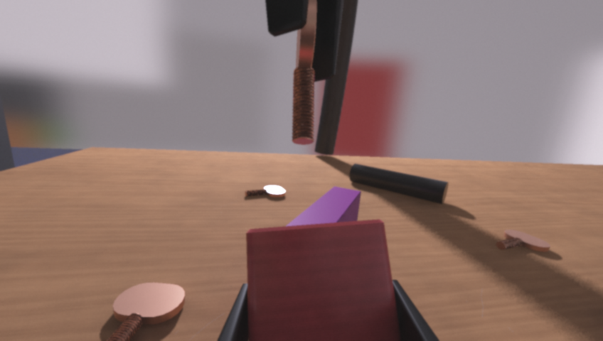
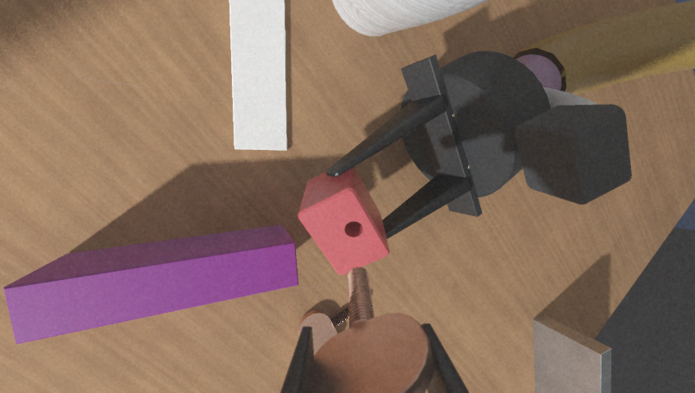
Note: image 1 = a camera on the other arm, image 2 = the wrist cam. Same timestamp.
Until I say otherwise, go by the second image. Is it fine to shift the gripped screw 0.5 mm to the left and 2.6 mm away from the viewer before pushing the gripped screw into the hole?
Not yet. That move goes the wrong way. Swing the gripped screw's back end 6° away from the viewer, pivoting on its tip. Shift the gripped screw 0.5 mm to the left and 2.6 mm toward the viewer. Then guide it straight in.
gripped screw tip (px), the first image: [302, 141]
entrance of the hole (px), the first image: [317, 224]
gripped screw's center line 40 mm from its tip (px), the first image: [304, 41]
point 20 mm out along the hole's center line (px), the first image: [312, 164]
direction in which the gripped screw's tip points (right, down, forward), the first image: [-0.02, 0.98, -0.18]
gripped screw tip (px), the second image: [358, 275]
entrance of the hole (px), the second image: [353, 229]
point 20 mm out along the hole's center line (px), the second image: [355, 255]
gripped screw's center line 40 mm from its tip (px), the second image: [365, 370]
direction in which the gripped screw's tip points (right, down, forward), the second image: [-0.01, -0.34, 0.94]
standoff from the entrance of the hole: 28.6 mm
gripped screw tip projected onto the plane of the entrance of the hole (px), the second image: [355, 234]
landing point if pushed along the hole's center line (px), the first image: [309, 224]
